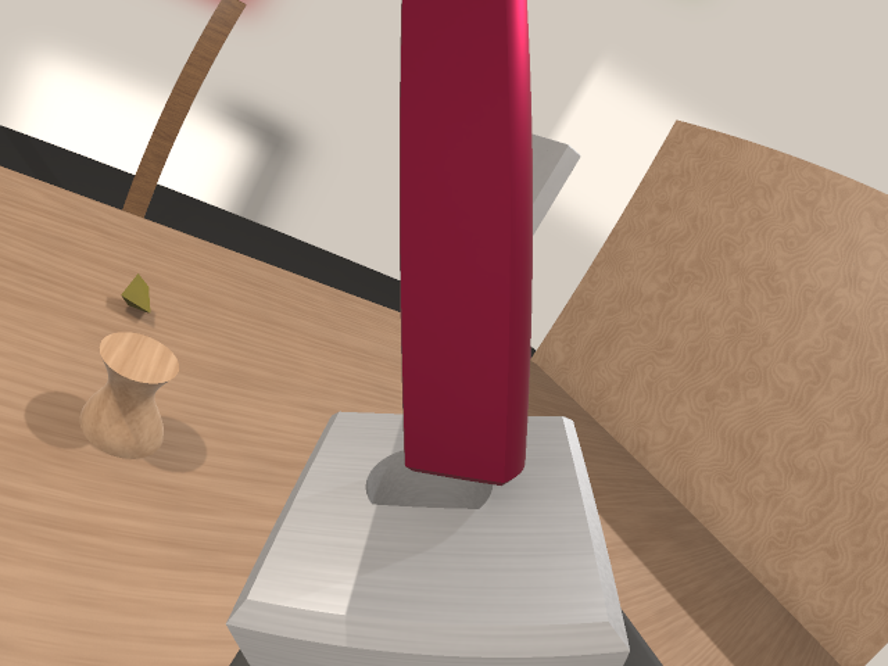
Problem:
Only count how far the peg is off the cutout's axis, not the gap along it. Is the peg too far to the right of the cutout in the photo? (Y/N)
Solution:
Y

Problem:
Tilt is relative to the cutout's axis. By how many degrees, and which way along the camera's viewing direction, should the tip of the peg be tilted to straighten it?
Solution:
11° away from the camera

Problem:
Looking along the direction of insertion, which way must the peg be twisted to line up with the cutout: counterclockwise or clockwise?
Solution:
counterclockwise
